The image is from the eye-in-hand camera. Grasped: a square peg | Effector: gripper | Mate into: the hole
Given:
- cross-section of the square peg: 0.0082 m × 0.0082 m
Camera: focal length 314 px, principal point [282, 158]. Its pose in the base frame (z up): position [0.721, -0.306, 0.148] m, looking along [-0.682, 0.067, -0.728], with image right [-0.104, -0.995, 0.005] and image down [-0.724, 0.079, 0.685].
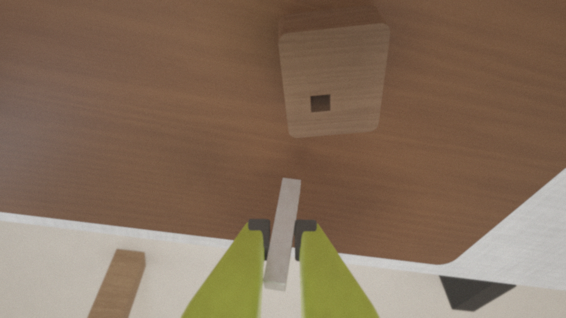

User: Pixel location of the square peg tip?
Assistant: [291, 183]
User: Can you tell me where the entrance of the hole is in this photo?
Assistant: [320, 103]
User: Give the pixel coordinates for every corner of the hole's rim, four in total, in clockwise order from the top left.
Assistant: [310, 96], [330, 94], [330, 111], [311, 112]
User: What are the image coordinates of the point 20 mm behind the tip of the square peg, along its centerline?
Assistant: [285, 222]
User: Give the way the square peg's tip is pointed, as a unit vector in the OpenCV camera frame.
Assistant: [0.15, -0.76, 0.63]
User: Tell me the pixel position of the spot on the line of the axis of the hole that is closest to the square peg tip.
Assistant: [327, 144]
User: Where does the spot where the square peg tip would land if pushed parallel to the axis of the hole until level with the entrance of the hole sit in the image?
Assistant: [290, 141]
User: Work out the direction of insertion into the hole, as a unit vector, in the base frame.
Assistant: [0.00, 0.00, -1.00]
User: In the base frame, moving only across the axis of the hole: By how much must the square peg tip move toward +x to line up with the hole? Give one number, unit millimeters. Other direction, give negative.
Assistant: 22
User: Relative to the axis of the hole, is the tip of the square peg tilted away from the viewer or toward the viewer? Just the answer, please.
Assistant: toward
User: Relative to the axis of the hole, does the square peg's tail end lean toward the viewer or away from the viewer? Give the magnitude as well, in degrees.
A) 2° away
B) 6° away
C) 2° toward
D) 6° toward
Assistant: B
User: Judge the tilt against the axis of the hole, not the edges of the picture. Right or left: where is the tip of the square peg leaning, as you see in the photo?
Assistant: right
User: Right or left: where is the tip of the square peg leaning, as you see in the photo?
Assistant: right
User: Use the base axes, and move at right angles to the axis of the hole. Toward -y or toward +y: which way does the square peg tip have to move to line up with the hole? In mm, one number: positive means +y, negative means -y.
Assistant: -16
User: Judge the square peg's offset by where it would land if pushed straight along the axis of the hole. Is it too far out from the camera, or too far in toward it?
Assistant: Too far out from the camera, 21 mm.
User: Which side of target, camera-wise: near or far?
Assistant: Far.
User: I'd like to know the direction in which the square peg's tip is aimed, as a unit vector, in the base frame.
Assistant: [0.10, -0.17, -0.98]
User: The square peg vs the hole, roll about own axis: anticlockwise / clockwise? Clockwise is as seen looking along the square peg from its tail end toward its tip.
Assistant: clockwise
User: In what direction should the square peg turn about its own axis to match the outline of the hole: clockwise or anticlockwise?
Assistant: anticlockwise
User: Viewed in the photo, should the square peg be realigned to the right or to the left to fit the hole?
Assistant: Right
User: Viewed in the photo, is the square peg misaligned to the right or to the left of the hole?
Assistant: Left
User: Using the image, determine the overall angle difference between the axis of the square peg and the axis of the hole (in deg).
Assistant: 11
